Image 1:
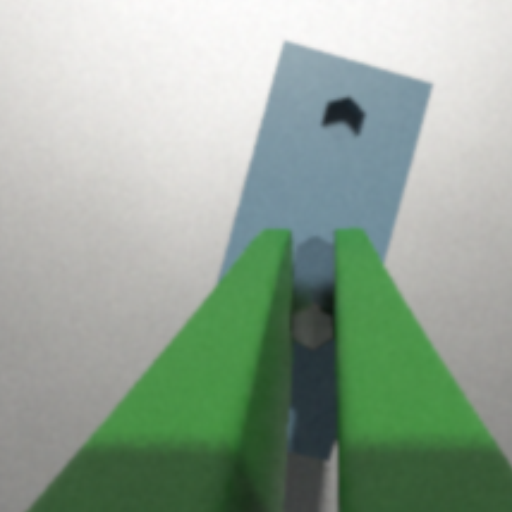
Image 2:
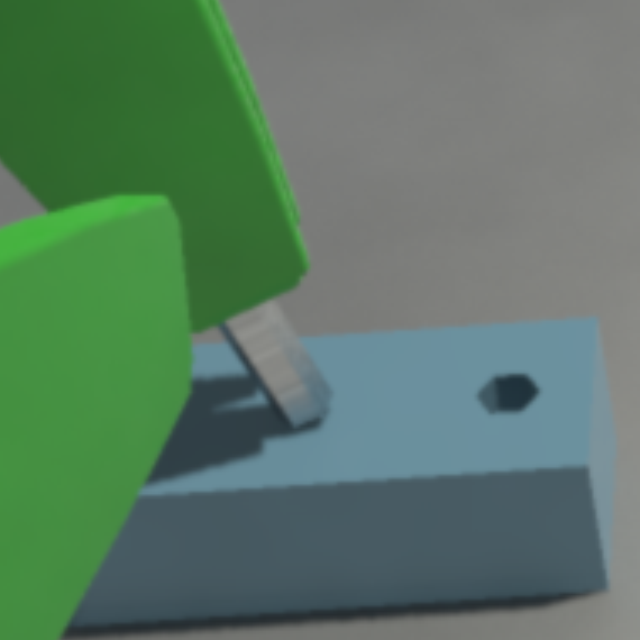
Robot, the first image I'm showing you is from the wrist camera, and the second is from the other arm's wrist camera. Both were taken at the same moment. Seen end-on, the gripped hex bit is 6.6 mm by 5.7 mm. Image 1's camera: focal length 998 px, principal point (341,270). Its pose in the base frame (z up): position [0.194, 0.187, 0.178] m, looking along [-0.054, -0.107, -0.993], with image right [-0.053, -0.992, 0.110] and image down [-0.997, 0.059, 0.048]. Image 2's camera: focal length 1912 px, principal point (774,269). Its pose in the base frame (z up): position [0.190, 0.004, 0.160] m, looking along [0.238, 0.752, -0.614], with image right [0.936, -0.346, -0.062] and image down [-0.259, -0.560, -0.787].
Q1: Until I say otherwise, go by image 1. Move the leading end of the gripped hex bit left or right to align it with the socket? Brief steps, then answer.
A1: Tip at (315,254), socket at (343,118)
Gap along the axis ≈ 0.9 mm
Pushed straight in, it lands at (315,254)
Its miss has a component of 28.5 px left
Scale that way ≈ 6.24 px/mm
Offset = 28.5 / 6.24 = 4.6 mm
Final answer: right
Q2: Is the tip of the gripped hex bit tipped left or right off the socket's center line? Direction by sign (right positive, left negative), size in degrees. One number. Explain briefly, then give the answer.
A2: Tip at (315,254)
30 mm back along its center line: (312,318)
If it were straight, that would be at (335,261)
The difference has a component of 21.6 px left
At about 7.68 px/mm, that's 21.6 / 7.68 = 2.8 mm
Its rear end leans asin(2.8 / 30) = 5° that way, so its tip points right
Final answer: 5
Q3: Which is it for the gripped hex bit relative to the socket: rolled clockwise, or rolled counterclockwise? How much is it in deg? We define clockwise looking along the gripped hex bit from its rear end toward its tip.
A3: counterclockwise, 17°
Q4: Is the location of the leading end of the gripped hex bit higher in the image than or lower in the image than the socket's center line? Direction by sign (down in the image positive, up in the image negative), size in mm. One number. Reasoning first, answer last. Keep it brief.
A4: Tip at (315,254), socket at (343,118)
Gap along the axis ≈ 0.9 mm
Pushed straight in, it lands at (315,254)
Its miss has a component of 135.4 px down in the image
Scale that way ≈ 6.26 px/mm
Offset = 135.4 / 6.26 = 21.6 mm
Final answer: 21.6
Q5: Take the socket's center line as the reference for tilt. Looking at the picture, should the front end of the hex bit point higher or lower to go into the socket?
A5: lower
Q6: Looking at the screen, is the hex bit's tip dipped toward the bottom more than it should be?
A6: No
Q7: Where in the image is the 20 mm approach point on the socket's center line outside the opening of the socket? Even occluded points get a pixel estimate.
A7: (359,104)
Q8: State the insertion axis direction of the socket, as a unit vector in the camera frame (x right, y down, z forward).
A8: [-0.11, -0.05, 0.99]
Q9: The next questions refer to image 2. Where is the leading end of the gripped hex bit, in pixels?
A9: (308,409)
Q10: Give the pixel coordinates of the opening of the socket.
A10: (508,393)
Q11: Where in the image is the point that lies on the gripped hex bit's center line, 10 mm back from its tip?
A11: (265,343)
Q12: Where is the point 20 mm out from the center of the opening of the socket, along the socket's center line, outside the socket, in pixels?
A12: (480,251)
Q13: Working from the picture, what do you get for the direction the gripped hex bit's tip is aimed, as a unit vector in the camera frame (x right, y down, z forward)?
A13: [0.32, 0.76, 0.57]
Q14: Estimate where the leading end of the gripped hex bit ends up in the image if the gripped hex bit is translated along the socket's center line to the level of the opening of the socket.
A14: (309,414)
